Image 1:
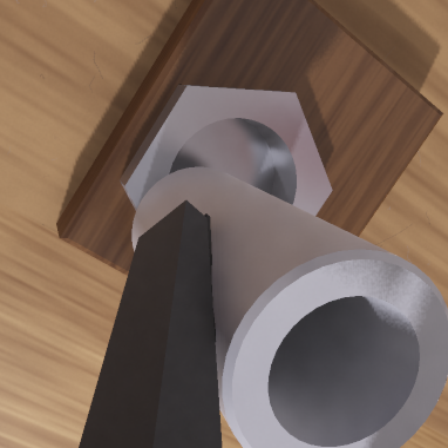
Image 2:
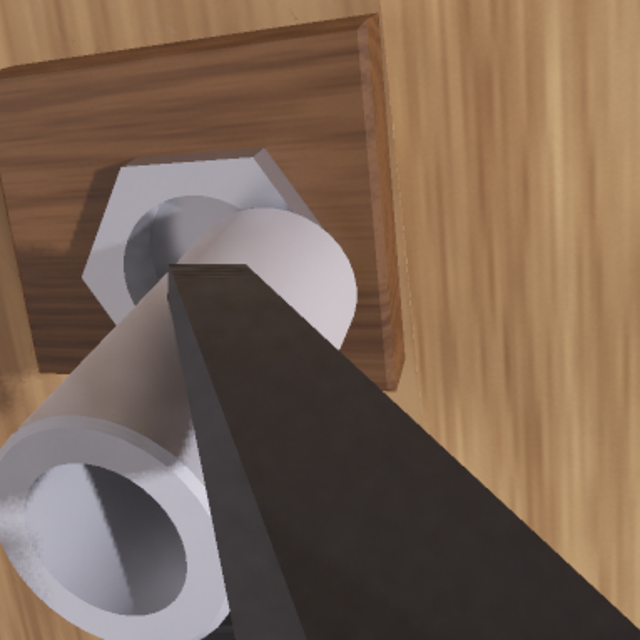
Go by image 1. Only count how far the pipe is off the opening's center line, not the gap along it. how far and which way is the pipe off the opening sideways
10.8 mm left
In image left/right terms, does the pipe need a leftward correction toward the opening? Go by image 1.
No
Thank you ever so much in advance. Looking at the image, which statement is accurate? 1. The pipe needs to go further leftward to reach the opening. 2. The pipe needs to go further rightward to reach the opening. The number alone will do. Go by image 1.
2
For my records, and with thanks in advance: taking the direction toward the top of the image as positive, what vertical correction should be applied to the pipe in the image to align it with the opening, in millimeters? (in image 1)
+11.8 mm
